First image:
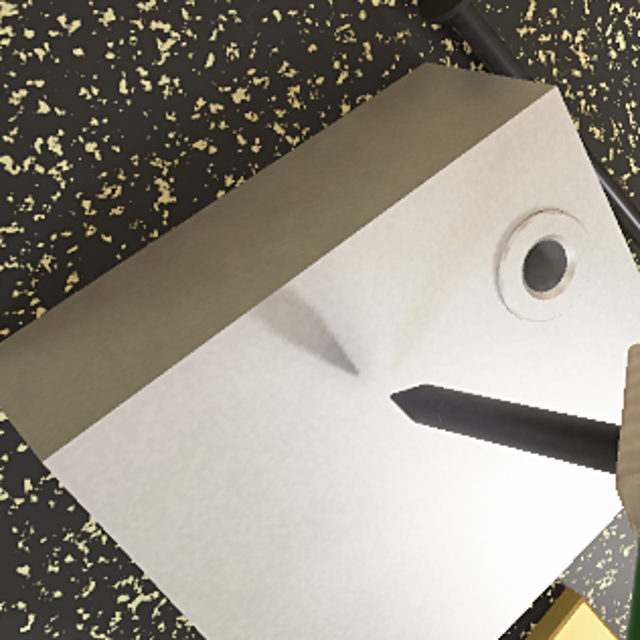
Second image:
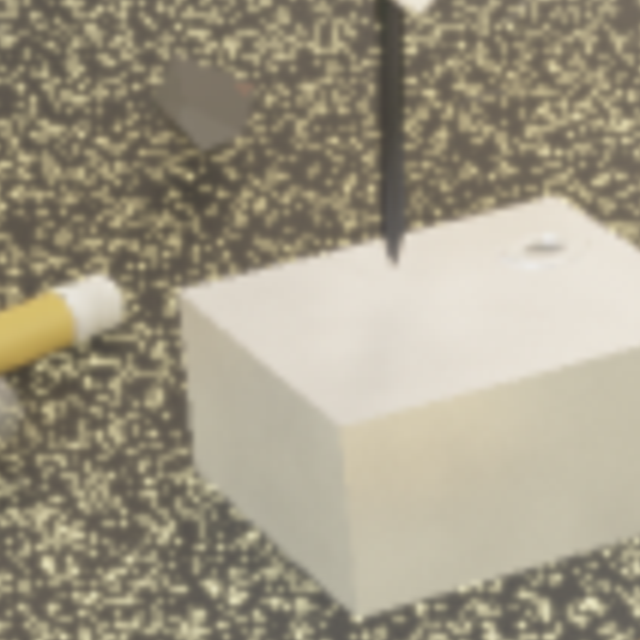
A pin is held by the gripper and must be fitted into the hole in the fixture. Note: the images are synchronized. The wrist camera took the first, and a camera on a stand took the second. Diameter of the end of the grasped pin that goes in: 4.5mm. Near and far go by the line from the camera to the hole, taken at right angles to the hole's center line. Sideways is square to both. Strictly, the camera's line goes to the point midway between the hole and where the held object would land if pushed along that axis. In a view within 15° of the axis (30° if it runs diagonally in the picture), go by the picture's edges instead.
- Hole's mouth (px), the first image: [549, 267]
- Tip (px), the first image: [392, 396]
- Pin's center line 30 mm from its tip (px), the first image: [554, 434]
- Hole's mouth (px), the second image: [543, 245]
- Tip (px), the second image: [393, 268]
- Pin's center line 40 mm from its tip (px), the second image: [390, 25]
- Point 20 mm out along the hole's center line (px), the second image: [535, 132]
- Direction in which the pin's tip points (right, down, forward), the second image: [0.01, 0.99, 0.16]
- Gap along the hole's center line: 2 mm
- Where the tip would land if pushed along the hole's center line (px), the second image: [394, 278]
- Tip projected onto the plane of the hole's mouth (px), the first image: [384, 391]

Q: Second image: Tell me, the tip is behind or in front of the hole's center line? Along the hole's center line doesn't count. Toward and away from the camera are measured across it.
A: In front

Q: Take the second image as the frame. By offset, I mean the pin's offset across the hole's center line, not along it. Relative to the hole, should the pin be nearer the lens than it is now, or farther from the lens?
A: Farther

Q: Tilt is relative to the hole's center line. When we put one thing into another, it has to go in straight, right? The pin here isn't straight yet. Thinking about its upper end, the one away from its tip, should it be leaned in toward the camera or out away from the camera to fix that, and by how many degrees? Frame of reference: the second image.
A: In toward the camera, 10.1 degrees.

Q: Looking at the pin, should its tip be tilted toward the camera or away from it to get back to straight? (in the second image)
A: away

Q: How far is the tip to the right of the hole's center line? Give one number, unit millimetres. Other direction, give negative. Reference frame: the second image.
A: -24

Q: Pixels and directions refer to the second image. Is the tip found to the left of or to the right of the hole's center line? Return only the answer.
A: Left

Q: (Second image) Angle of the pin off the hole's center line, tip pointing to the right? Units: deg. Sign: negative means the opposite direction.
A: -3.4

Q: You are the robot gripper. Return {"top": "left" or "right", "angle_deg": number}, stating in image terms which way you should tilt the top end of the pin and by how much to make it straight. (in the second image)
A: {"top": "left", "angle_deg": 3.4}
